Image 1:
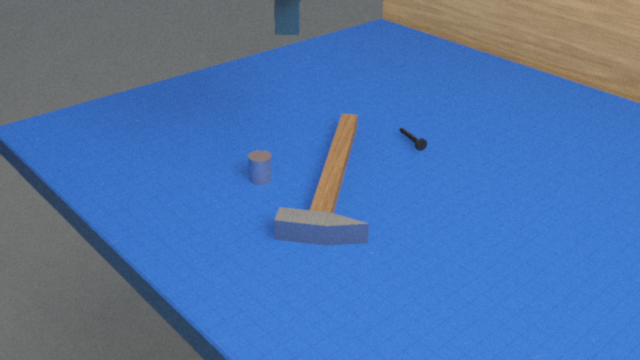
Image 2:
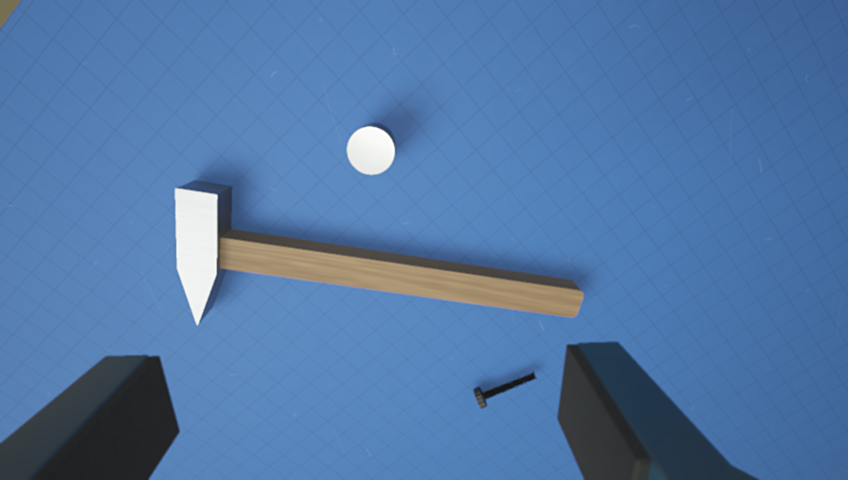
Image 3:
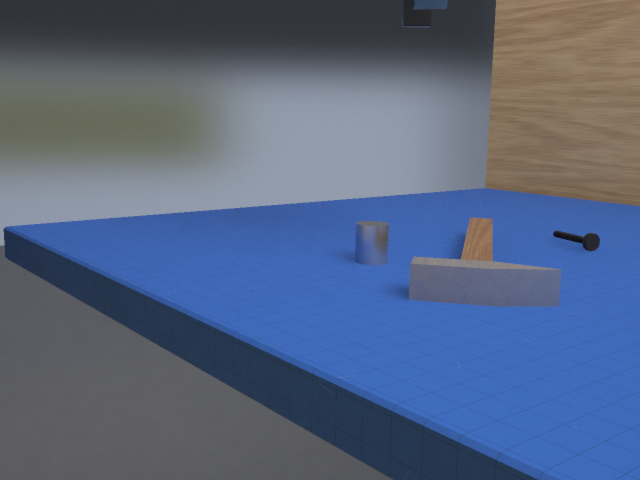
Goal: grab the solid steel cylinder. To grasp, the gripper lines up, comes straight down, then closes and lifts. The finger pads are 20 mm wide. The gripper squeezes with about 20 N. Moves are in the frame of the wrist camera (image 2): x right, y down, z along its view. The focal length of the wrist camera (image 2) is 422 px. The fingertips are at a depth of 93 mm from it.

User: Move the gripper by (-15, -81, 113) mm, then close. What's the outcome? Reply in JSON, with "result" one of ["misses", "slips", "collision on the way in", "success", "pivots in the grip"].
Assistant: {"result": "misses"}

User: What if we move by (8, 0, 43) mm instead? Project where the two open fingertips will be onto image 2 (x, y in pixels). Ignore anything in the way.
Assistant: (278, 344) and (543, 337)

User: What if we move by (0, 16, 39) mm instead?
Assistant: (247, 398) and (520, 389)

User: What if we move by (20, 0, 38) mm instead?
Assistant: (312, 349) and (587, 341)
